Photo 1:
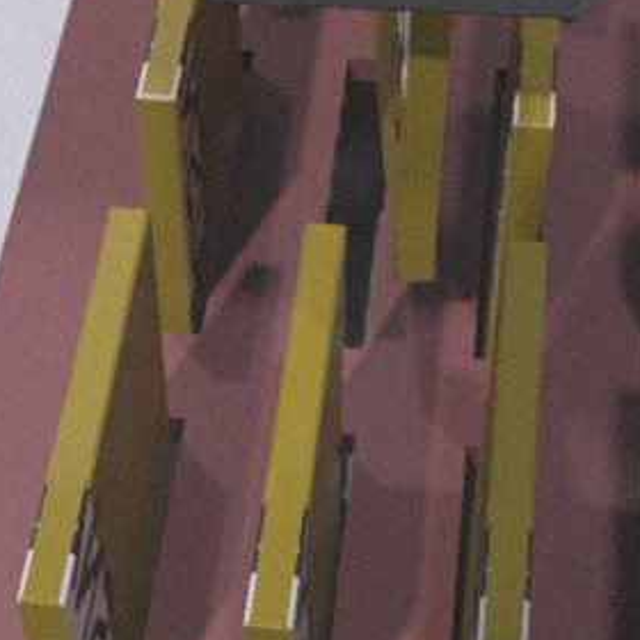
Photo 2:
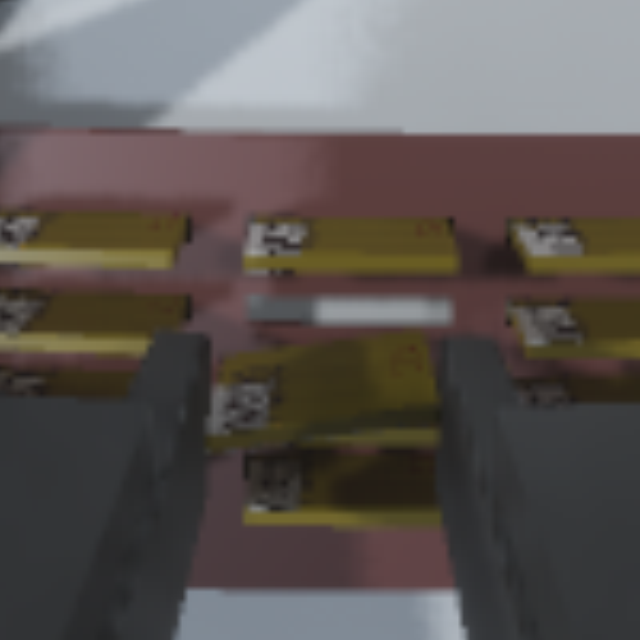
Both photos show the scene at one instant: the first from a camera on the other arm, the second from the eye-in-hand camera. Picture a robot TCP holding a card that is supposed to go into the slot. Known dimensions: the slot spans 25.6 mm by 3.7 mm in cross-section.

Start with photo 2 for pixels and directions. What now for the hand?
Twist the card 9° clockwise, as seen from its tail end. Shift the card 3.0 mm right and 2.6 mm up in the image. Then push it straight in.

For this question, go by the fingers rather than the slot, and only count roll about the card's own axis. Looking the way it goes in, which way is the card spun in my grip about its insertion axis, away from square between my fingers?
Counterclockwise

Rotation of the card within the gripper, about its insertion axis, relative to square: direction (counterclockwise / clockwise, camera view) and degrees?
counterclockwise, 9°
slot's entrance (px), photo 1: [356, 194]
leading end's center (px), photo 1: [398, 132]
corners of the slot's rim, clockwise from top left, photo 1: [347, 57], [401, 61], [366, 349], [305, 344]
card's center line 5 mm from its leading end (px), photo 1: [401, 71]
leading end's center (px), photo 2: [324, 350]
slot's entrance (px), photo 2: [348, 311]
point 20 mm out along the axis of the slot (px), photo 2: [350, 352]
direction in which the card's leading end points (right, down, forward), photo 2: [0.01, 0.01, 1.00]
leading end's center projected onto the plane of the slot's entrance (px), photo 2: [324, 331]
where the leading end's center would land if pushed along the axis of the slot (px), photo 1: [393, 231]
